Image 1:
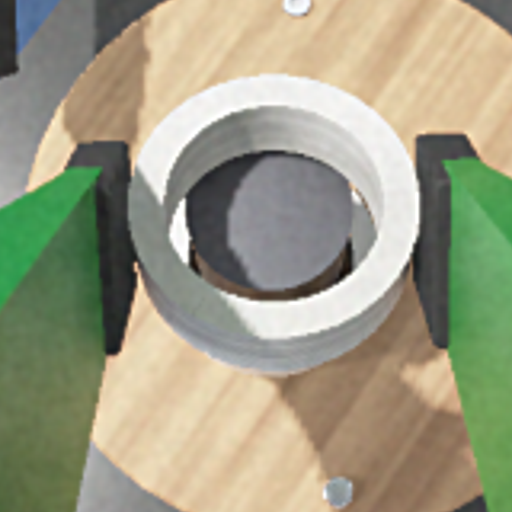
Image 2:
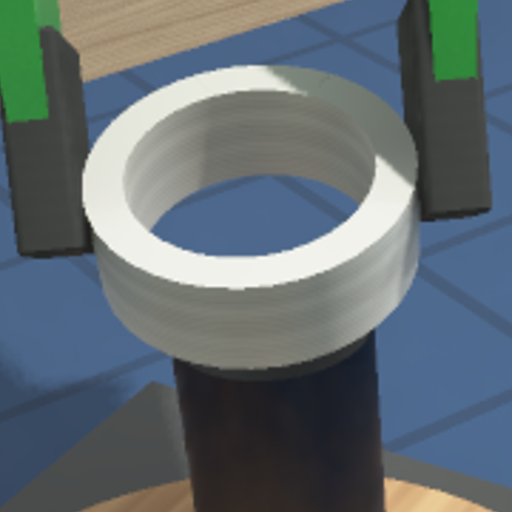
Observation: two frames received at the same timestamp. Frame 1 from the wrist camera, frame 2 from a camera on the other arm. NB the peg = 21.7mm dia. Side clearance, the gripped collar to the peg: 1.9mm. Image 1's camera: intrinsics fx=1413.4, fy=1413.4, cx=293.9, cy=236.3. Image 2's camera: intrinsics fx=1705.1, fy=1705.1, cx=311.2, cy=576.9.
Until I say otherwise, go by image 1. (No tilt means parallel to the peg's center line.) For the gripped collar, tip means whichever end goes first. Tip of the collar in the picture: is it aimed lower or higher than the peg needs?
lower

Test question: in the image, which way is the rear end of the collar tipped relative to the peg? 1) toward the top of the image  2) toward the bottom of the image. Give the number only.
1

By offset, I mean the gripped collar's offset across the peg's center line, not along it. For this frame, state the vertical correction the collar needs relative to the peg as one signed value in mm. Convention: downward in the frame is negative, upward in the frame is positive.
+5.6 mm

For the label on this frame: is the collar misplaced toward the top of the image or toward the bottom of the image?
Bottom

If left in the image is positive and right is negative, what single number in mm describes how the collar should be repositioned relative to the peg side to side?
+0.7 mm
